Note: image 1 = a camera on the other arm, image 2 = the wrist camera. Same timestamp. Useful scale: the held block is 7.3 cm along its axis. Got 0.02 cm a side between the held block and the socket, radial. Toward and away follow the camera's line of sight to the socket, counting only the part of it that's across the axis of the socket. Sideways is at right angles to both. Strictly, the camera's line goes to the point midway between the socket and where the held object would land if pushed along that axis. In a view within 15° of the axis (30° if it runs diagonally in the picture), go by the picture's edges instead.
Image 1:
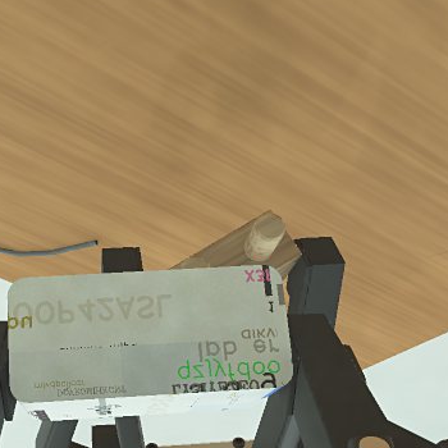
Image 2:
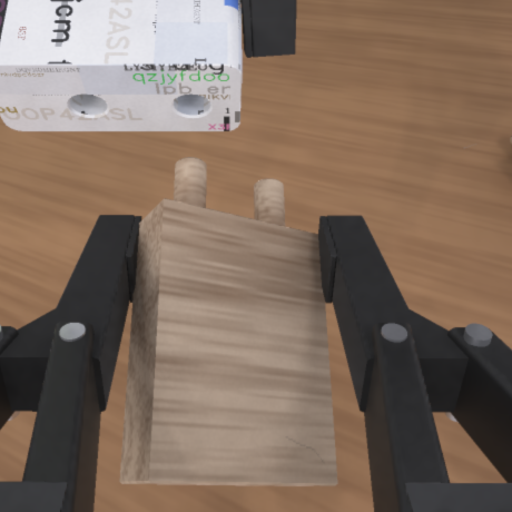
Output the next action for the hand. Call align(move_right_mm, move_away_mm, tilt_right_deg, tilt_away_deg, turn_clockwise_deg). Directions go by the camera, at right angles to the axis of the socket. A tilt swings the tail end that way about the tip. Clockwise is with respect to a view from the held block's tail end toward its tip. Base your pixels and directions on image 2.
align(-22.2, -25.1, 0, 1, -28)

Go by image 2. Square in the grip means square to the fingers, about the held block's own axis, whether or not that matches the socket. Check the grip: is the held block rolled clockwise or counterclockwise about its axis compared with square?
Clockwise

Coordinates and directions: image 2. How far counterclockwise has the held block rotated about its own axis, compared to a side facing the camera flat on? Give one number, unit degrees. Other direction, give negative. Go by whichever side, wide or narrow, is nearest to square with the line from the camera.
-28.9
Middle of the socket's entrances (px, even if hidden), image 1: [162, 352]
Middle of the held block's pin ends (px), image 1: [233, 248]
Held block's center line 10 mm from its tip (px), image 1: [227, 262]
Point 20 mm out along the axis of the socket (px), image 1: [156, 368]
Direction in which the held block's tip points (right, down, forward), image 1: [0.03, -0.25, -0.97]
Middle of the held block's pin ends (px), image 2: [231, 174]
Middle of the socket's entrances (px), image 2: [140, 106]
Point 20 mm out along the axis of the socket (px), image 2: [134, 187]
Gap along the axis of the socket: 2.9 mm
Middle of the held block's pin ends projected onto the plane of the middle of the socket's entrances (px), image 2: [231, 164]
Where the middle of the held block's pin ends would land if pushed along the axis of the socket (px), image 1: [235, 243]
